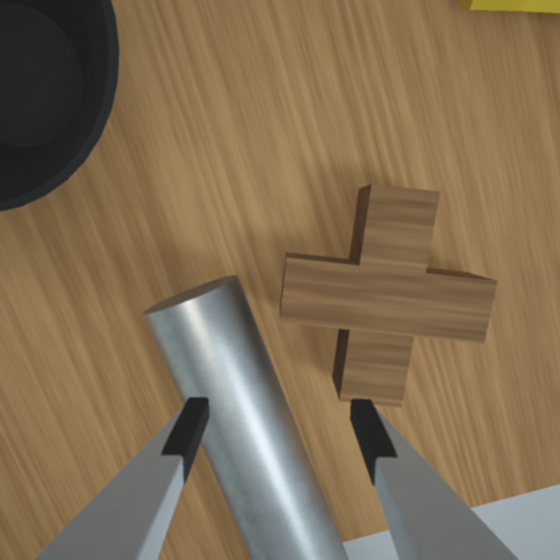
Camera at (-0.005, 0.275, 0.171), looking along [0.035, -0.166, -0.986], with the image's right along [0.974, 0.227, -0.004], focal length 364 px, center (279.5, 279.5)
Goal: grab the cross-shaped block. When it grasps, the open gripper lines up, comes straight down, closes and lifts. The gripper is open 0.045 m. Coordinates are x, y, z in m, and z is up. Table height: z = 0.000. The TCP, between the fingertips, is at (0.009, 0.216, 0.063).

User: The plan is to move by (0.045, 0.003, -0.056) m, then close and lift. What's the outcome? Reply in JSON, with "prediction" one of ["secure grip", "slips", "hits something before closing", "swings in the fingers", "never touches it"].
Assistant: {"prediction": "secure grip"}

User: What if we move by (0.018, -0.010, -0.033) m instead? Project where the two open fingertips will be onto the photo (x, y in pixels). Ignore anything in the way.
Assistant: (262, 396) and (370, 398)

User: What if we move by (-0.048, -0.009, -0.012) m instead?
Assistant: (78, 382) and (205, 384)

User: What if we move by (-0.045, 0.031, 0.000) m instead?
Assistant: (83, 284) and (232, 286)

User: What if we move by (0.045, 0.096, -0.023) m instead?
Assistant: (405, 149) and (536, 150)
